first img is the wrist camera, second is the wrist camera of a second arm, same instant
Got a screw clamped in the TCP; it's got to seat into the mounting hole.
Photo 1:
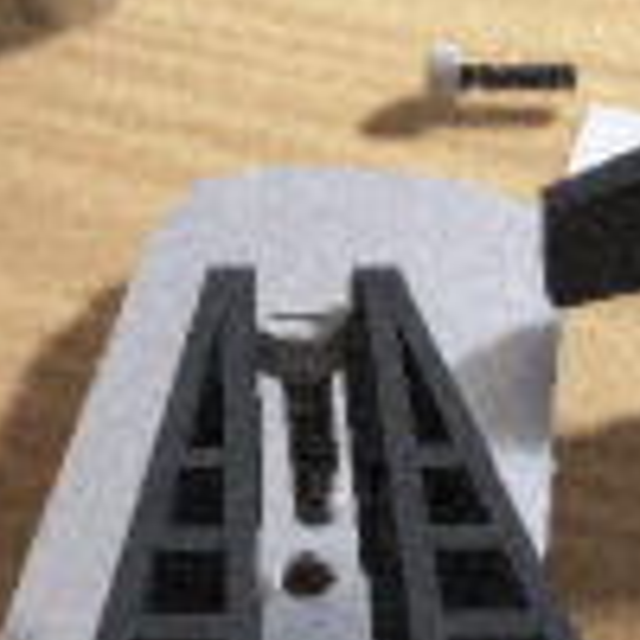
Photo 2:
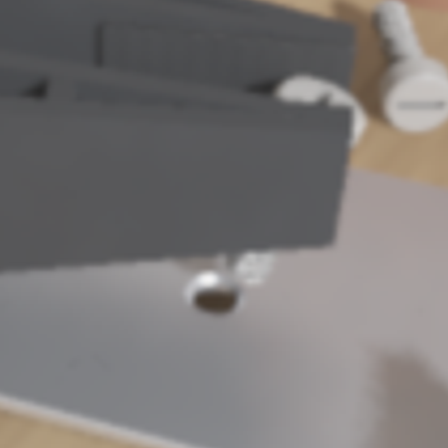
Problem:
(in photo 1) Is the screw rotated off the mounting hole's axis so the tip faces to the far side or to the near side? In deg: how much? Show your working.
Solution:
If it were straight, the screw would be seen about 43° from end-on
It's seen about 57° from end-on
Its back end leans 57 - 43 = 14° to the far side, so its tip points to the near side
Final answer: near side, 14 deg
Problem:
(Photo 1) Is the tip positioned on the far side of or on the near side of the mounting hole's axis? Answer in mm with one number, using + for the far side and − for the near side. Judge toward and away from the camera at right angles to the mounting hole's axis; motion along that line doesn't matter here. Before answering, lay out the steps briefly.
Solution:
Photo 1: tip at (319,516), mounting hole at (306,575)
Photo 2: tip at (245,269), mounting hole at (215,294)
Let g be the gap along the axis, d the offset away from photo 1's camera, and s the offset to the right in photo 1
s ≈ 1.3 mm
In photo 1 it looks 5.9 mm out along the axis: 0.66 g + 0.75 d = 5.9
In photo 2 it looks 2.9 mm across the axis (right is positive): 1.0 d - 0.04 s = 2.9
Solving: g = 5.6 mm, d = 3.0 mm
Final answer: 3.0
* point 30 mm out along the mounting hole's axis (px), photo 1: (304,354)
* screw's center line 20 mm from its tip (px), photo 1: (303,340)
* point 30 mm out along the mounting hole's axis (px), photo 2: (240,74)
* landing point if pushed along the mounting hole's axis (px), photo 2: (241,306)
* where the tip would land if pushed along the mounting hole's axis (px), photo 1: (319,553)
